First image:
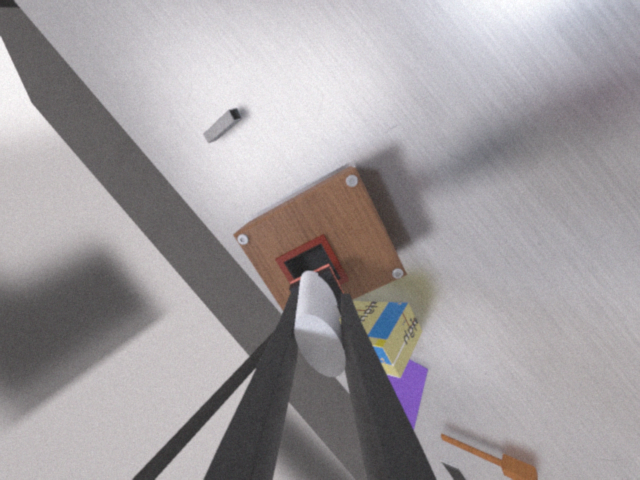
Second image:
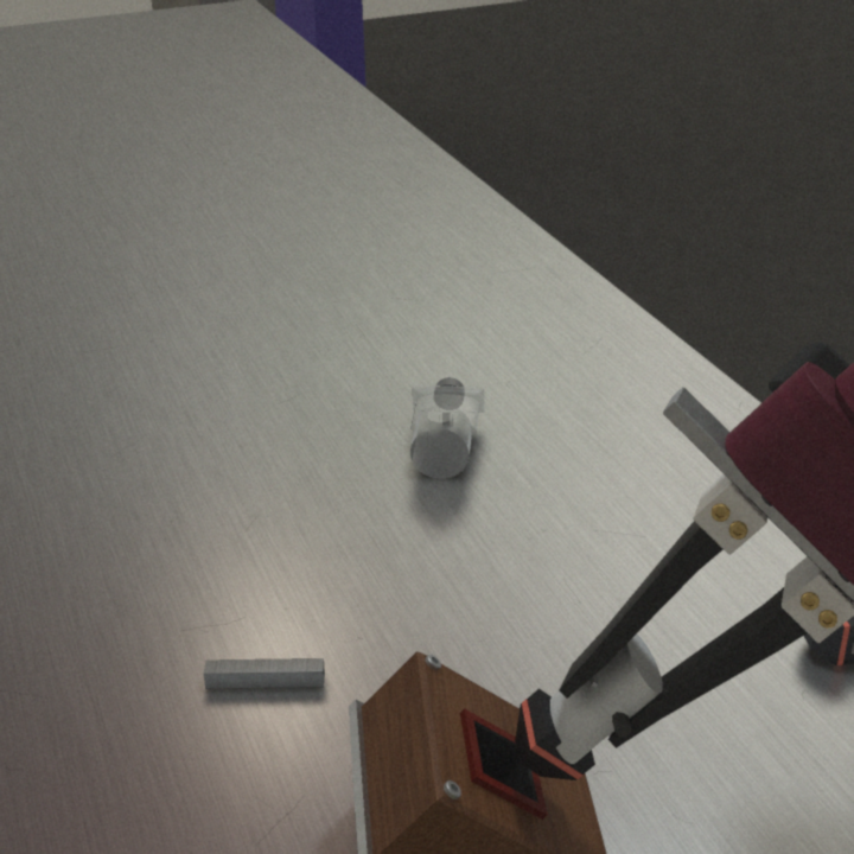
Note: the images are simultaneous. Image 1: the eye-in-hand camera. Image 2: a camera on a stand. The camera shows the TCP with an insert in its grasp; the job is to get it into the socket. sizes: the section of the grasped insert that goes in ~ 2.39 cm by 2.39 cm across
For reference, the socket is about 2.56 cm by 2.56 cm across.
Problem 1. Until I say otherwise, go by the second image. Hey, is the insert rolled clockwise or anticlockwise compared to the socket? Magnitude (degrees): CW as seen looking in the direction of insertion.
2° clockwise

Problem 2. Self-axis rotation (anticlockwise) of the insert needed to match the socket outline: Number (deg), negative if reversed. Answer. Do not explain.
2

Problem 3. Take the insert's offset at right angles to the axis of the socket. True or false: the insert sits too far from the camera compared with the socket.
False

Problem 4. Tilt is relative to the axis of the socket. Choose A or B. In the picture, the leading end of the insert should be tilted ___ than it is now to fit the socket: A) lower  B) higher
A

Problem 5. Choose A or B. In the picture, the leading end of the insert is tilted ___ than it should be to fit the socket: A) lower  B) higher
B

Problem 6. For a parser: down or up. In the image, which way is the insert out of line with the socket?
down

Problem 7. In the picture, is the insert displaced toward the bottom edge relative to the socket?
Yes

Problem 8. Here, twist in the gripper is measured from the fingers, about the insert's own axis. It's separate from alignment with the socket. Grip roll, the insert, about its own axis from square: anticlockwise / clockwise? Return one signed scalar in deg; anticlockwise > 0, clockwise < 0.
26
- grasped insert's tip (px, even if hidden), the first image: (318, 281)
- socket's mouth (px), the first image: (312, 270)
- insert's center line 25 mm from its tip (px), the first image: (319, 302)
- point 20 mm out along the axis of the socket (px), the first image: (310, 284)
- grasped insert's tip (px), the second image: (527, 758)
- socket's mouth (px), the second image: (505, 760)
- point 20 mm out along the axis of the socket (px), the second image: (541, 728)
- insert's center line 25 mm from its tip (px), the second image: (575, 718)
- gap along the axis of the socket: 9 mm
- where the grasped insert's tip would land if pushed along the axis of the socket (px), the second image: (511, 773)
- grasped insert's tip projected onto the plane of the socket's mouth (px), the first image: (319, 275)

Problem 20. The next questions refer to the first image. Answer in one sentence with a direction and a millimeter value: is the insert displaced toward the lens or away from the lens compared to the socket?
It is displaced 3 mm away from the lens.

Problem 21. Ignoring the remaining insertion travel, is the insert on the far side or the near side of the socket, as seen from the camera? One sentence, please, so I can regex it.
It is on the far side.
